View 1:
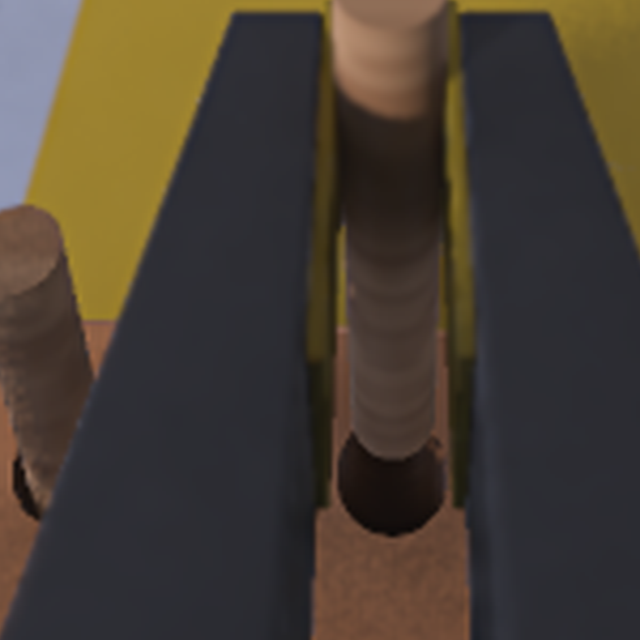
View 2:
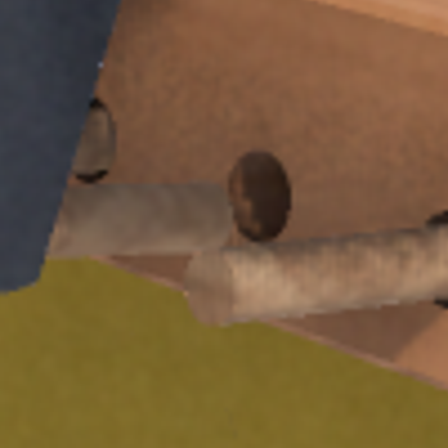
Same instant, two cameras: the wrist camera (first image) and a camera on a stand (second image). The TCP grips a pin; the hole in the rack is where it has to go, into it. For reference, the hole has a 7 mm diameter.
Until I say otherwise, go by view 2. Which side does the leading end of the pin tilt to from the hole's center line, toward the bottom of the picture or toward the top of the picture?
down

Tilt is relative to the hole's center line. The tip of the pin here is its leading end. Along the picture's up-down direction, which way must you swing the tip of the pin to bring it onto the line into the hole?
Upward

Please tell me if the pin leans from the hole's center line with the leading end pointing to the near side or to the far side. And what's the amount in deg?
0.9 deg to the far side
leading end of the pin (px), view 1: (393, 413)
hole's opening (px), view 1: (392, 473)
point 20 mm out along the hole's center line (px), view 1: (392, 289)
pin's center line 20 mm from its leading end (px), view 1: (392, 233)
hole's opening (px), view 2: (259, 196)
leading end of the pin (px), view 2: (209, 216)
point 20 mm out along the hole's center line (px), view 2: (51, 215)
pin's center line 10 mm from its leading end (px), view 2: (107, 220)
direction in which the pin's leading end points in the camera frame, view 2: [0.78, -0.10, 0.62]
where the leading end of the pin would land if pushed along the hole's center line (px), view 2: (257, 212)
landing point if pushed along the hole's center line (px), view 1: (393, 452)

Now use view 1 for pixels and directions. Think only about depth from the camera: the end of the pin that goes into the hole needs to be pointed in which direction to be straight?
Toward the camera

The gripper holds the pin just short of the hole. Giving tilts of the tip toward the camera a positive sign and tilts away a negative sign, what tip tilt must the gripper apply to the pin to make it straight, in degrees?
+2.8°
